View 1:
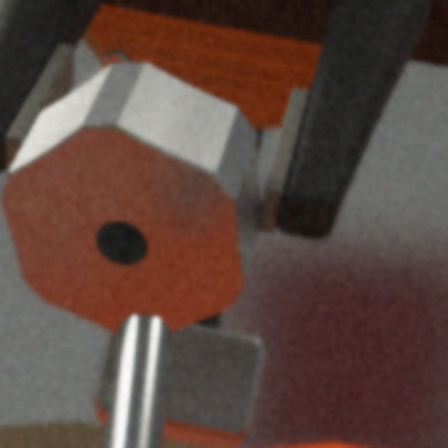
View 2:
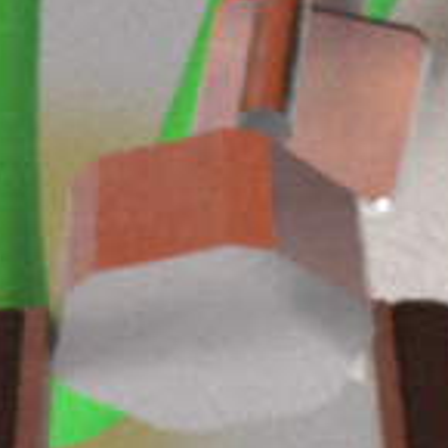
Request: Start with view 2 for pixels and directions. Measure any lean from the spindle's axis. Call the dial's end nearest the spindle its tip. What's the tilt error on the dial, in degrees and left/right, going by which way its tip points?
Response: 9° left
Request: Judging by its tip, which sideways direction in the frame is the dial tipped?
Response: Left
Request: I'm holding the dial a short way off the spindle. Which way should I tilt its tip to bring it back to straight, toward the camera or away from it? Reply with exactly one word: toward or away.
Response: toward
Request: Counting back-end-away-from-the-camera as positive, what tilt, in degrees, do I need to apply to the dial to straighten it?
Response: 4 degrees
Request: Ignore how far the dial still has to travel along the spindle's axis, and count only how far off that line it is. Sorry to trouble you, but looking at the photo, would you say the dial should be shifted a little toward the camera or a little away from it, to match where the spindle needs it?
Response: toward
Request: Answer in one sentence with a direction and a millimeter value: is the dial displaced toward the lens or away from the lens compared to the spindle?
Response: It is displaced 1.1 mm away from the lens.
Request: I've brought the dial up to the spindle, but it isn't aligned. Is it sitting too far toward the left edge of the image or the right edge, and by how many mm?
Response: The left edge, 3.6 mm
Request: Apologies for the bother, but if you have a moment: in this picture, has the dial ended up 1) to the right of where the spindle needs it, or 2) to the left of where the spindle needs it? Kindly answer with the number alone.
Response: 2
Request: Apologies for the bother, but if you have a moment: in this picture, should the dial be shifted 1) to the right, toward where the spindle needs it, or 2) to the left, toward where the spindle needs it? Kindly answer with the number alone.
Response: 1
